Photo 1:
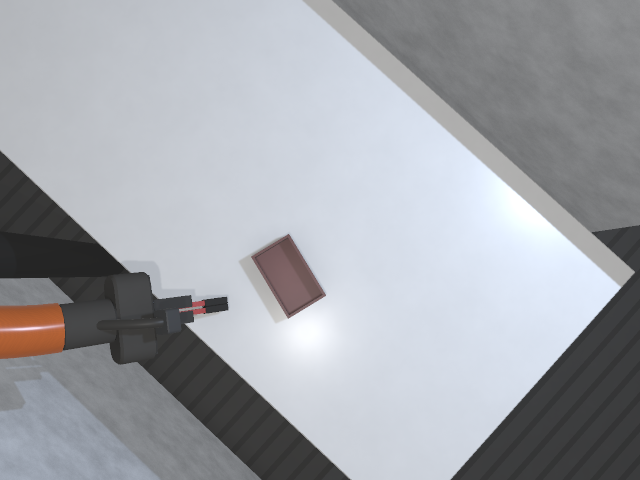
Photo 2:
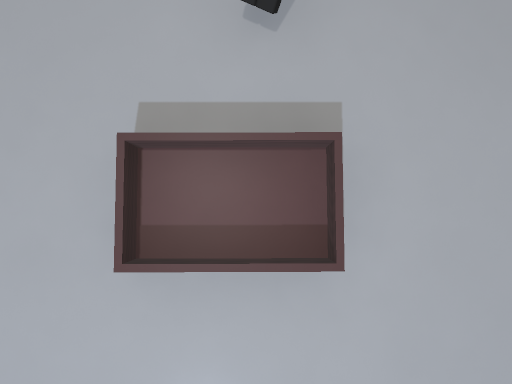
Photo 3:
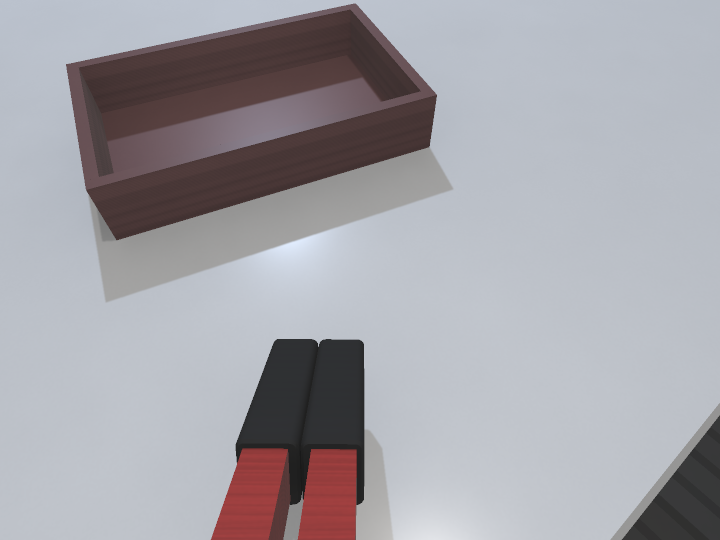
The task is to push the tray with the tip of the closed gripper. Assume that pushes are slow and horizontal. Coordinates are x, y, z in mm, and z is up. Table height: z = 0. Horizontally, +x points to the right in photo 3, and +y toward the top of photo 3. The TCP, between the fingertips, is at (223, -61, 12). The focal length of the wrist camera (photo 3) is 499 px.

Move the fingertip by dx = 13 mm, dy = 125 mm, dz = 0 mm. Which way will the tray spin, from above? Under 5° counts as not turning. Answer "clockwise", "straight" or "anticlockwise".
anticlockwise

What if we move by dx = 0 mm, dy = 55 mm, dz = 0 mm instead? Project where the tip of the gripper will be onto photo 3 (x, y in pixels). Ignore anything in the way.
(327, 199)
